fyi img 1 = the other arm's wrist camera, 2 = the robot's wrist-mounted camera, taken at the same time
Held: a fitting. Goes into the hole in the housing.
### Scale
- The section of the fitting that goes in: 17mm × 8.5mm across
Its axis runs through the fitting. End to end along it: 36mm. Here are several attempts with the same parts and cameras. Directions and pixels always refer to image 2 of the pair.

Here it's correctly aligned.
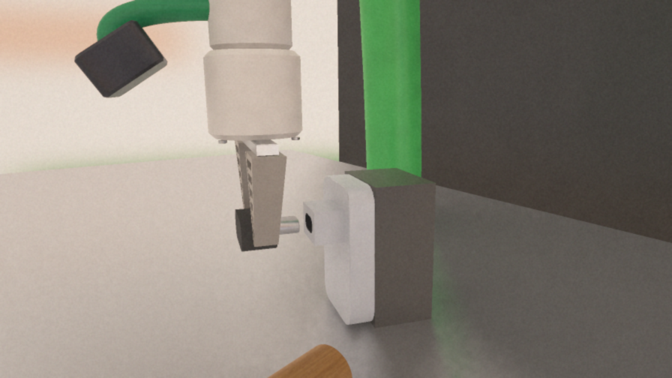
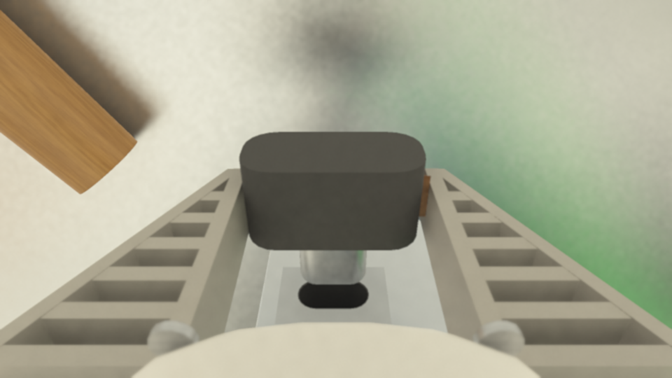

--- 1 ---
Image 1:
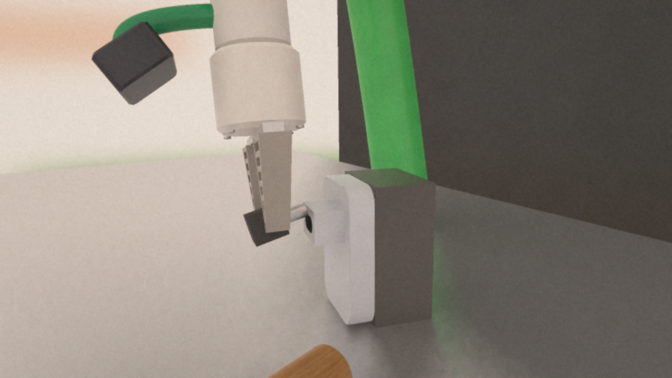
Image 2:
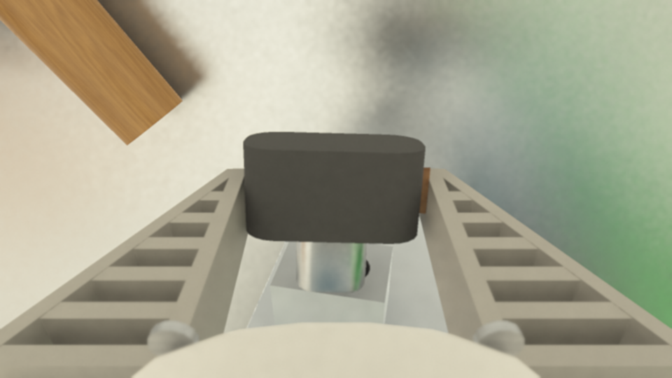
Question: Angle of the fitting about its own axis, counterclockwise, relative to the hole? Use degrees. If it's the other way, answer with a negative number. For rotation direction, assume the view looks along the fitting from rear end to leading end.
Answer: 12
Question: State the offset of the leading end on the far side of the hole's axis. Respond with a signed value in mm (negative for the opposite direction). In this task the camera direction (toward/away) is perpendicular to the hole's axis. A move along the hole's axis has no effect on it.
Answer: -8.8
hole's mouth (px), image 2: (334, 264)
